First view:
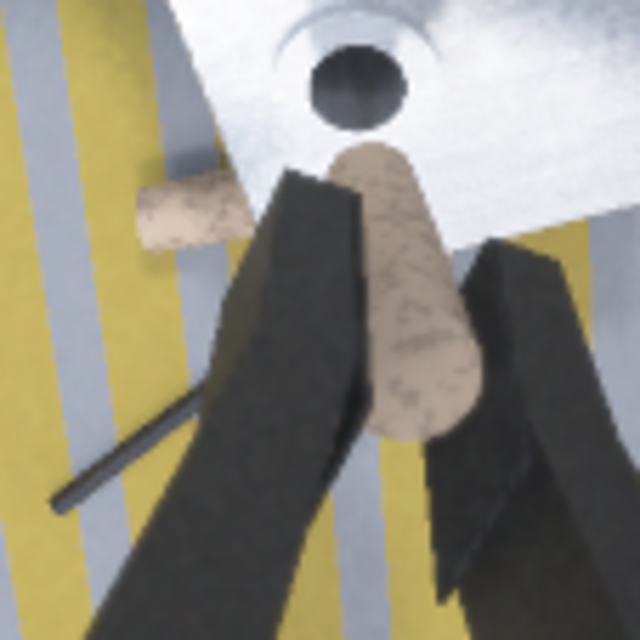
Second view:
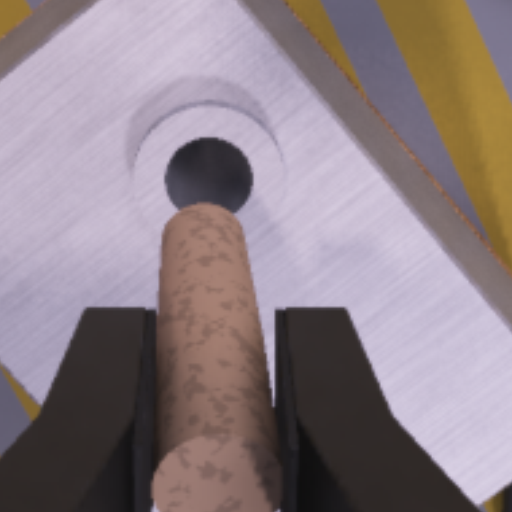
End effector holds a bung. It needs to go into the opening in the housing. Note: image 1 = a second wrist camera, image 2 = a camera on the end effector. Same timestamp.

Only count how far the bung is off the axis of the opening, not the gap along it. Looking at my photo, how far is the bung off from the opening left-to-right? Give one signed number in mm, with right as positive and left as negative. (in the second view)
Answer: -0.6 mm
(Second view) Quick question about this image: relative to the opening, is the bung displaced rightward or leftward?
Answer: It's displaced leftward.
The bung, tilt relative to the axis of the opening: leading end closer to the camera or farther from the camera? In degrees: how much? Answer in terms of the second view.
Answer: Closer, 11°
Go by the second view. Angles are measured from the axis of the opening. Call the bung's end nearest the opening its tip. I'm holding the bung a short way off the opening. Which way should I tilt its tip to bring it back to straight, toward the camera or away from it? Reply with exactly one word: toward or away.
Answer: away
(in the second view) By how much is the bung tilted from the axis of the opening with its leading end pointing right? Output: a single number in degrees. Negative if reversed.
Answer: -3
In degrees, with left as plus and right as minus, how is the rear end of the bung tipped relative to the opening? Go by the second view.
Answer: -3°
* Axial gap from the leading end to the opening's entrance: 0.0220 m
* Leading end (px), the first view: (370,185)
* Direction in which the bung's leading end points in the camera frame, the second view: [-0.04, -0.38, 0.92]
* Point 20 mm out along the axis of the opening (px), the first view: (362,177)
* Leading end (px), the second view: (202,239)
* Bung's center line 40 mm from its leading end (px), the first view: (403,351)
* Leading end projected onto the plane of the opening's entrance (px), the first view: (363,87)
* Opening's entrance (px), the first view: (357,89)
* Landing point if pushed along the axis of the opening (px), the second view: (204,183)
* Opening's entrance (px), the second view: (208,179)
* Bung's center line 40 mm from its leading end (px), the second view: (216,458)
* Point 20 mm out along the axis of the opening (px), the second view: (208,229)
